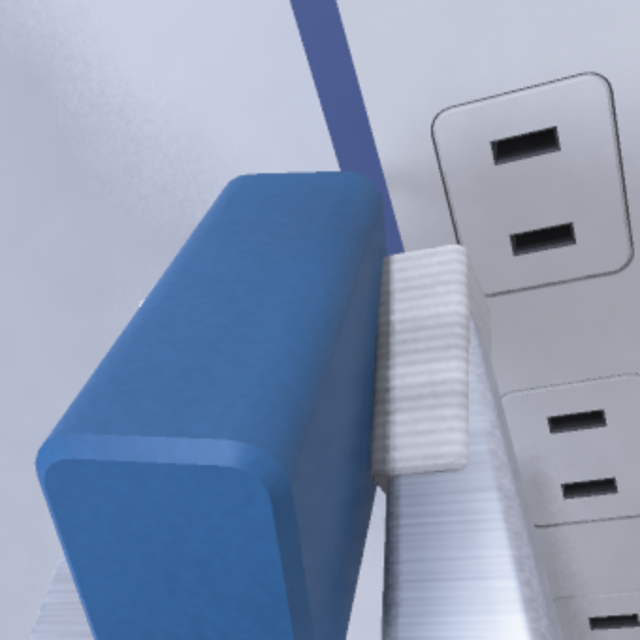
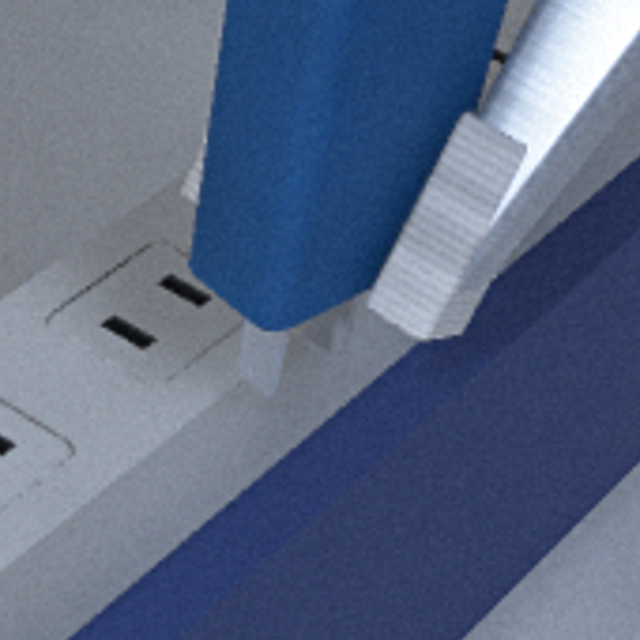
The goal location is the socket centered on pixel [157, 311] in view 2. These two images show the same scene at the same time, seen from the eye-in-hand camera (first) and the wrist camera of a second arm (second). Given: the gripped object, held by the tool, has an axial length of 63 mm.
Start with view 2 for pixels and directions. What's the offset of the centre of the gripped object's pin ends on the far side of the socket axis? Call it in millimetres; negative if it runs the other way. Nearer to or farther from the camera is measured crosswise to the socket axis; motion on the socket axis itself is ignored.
-15.0

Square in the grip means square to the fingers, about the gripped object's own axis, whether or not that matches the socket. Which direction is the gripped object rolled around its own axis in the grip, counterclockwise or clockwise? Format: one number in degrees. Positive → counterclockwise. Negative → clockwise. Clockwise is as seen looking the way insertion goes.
-11.4

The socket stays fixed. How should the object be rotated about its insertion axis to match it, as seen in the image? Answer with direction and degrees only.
counterclockwise 11.3 degrees

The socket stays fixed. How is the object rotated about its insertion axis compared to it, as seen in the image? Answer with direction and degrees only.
clockwise 11.3 degrees

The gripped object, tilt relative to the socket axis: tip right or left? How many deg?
Left, 1.4°

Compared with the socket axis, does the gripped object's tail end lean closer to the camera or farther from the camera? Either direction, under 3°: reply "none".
none

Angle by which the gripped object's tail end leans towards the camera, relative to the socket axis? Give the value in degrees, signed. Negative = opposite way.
1.0
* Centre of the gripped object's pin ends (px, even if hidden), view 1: (338,236)
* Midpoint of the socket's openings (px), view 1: (534,194)
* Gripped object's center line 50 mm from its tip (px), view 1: (236,495)
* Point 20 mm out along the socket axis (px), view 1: (541,265)
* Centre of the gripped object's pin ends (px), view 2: (291,366)
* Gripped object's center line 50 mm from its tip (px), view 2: (366,13)
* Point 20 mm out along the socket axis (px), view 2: (169,187)
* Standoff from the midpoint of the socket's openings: 5.4 mm
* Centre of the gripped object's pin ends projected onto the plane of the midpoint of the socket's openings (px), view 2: (285,397)
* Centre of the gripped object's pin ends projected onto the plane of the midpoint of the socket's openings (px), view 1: (344,219)

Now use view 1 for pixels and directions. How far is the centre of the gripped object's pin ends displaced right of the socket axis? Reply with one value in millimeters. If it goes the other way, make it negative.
-23.6

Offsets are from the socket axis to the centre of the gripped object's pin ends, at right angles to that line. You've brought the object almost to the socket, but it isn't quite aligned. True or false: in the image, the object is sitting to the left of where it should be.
True
